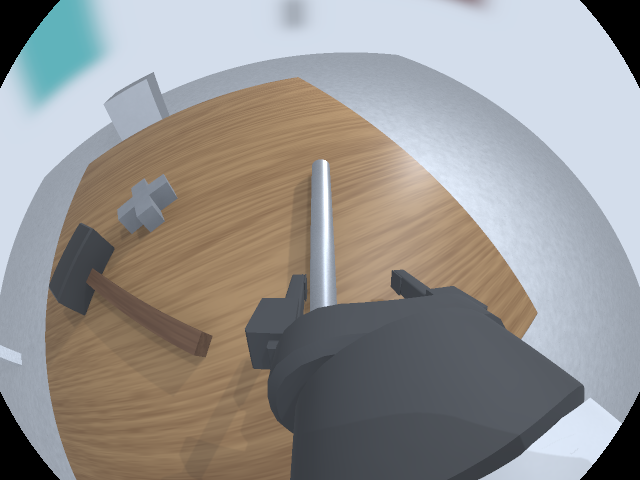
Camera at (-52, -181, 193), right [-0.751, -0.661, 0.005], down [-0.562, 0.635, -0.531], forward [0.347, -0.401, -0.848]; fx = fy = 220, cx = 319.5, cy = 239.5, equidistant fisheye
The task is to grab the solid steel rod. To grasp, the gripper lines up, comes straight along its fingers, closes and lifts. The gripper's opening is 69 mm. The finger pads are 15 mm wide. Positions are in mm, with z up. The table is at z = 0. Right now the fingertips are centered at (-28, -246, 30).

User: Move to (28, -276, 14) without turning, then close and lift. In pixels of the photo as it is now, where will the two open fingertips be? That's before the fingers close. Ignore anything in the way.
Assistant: (286, 230) and (356, 228)

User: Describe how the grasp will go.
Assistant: It's held firmly, and lifts cleanly.

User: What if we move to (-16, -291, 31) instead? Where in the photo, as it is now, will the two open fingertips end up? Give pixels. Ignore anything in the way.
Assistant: (331, 237) and (404, 235)

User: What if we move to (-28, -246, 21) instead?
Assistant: (307, 286) and (388, 282)

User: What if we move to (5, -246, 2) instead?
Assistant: (282, 271) and (354, 268)

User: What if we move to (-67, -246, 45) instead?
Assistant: (348, 308) and (436, 299)

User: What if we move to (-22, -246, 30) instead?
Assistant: (301, 277) and (385, 274)
